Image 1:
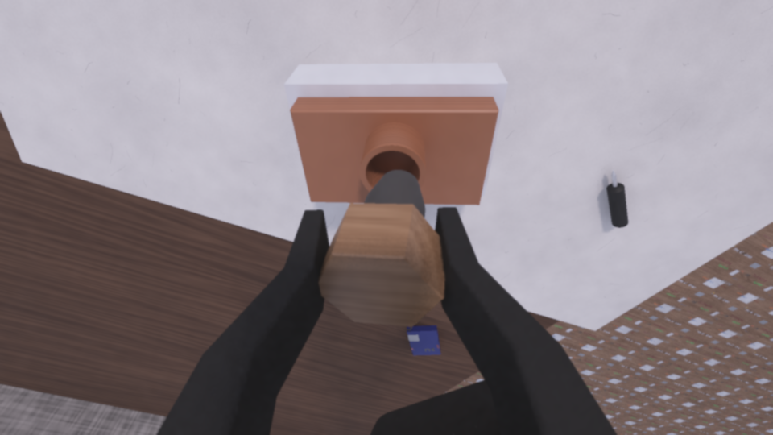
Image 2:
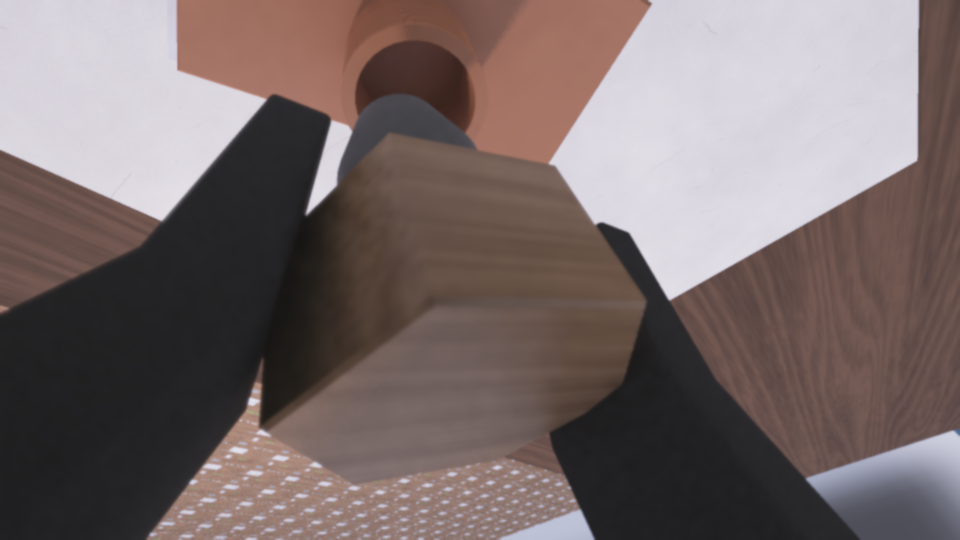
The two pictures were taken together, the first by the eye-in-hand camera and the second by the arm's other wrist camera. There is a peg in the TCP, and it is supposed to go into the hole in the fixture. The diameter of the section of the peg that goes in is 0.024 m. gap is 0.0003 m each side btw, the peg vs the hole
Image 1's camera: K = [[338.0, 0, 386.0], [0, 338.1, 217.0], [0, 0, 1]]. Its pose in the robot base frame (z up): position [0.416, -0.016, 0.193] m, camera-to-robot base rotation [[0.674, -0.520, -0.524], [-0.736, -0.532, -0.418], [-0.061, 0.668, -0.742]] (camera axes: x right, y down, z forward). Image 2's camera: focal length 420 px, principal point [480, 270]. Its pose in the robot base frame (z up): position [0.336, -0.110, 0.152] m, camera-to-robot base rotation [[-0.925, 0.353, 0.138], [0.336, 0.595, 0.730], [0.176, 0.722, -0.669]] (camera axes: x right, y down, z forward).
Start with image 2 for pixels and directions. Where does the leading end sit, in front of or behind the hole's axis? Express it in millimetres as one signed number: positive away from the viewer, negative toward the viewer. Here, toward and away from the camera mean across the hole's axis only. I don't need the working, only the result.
0
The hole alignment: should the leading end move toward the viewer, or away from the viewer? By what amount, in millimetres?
0 mm
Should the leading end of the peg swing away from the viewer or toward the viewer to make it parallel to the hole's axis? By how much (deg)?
away, 2 degrees
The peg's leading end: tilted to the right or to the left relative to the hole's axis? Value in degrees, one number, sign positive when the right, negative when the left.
-6
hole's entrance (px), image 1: [392, 174]
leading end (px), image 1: [399, 186]
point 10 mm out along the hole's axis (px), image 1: [391, 187]
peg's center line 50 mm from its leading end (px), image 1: [378, 282]
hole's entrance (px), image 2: [417, 104]
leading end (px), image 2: [399, 137]
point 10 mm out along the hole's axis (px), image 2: [420, 128]
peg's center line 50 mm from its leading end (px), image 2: [466, 373]
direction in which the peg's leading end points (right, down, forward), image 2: [-0.27, -0.73, 0.63]
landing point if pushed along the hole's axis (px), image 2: [397, 108]
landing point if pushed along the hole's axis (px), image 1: [400, 170]
